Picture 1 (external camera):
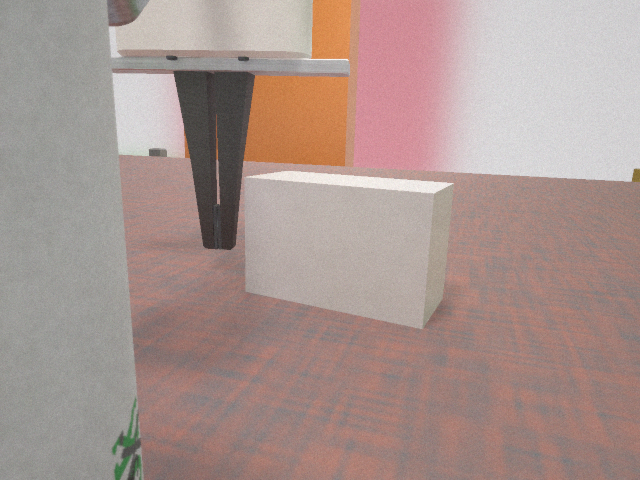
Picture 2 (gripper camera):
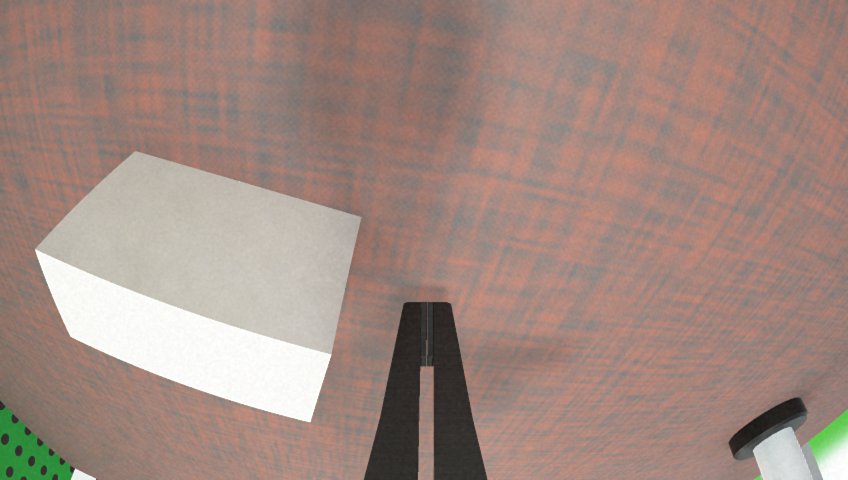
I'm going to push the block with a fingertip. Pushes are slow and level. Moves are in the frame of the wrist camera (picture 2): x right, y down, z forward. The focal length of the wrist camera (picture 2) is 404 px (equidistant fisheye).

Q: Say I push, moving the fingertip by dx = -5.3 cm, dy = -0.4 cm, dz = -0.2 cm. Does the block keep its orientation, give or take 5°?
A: No

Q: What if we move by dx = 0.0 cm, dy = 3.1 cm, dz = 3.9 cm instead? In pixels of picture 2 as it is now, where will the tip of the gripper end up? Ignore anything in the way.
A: (426, 360)
